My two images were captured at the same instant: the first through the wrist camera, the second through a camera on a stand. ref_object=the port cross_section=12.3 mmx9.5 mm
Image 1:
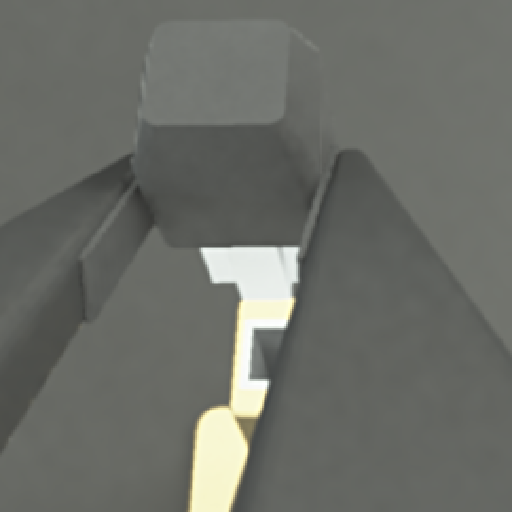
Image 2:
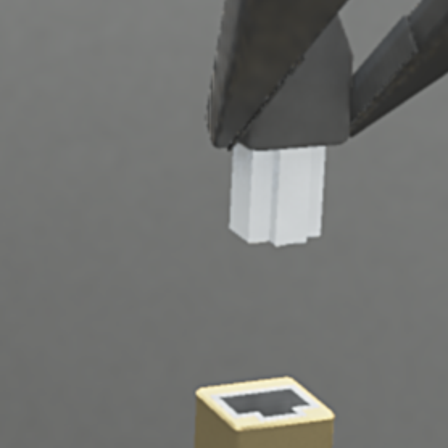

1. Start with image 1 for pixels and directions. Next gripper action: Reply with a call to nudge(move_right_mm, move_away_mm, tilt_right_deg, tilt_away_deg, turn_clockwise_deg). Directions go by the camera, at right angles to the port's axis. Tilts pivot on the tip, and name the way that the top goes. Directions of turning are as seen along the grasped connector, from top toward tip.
nudge(0.1, 0.3, 0, 0, 0)
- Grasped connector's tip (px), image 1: (270, 254)
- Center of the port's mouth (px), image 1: (299, 353)
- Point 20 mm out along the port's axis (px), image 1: (279, 281)
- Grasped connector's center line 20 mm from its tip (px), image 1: (242, 157)
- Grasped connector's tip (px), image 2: (274, 233)
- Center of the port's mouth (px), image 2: (264, 401)
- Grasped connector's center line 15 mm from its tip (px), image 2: (279, 135)
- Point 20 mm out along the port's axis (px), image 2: (271, 277)
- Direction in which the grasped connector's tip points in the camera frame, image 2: [-0.04, 0.96, 0.29]
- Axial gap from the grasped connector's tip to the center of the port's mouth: 27 mm
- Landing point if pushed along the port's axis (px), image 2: (265, 402)
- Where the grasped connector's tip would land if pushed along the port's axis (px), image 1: (299, 355)
